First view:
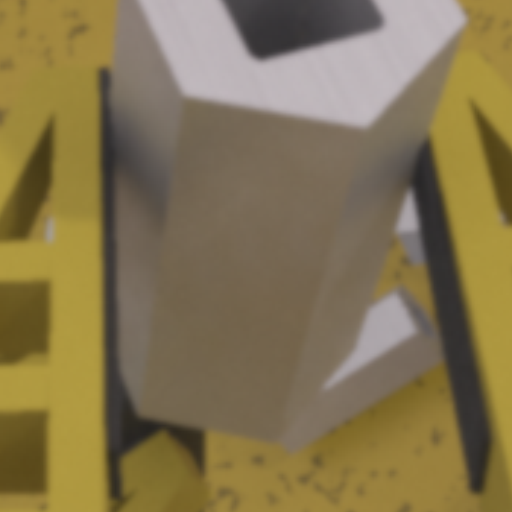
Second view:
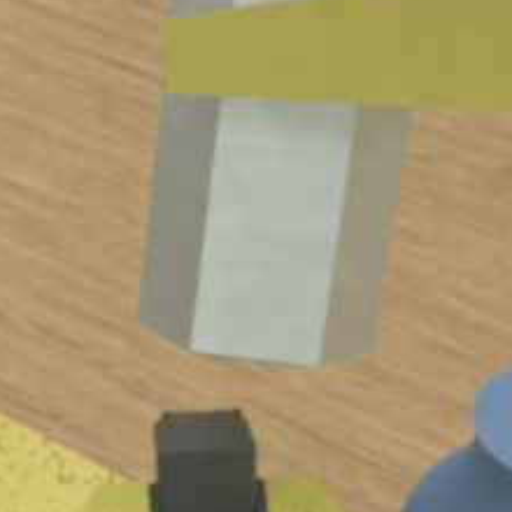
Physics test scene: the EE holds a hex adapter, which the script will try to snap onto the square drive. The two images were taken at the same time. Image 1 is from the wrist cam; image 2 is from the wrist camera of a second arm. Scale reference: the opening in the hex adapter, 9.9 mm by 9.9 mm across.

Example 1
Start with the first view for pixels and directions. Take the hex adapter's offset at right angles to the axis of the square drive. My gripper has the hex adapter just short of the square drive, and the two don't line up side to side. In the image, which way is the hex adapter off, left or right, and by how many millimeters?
Right, 7.2 mm

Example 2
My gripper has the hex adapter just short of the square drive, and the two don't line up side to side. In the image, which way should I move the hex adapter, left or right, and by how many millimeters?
Left, 7.2 mm

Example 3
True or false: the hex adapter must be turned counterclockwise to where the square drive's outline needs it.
True

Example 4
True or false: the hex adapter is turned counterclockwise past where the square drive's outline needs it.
False

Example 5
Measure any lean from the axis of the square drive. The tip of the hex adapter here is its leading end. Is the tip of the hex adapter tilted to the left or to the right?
The tip is tilted to the left.

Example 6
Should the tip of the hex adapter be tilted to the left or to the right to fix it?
The tip should be tilted to the right.

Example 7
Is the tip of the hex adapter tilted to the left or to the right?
The tip is tilted to the left.

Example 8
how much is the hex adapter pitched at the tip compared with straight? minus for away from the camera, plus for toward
-7°

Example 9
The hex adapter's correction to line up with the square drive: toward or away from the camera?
Away

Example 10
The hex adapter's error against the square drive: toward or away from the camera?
Toward
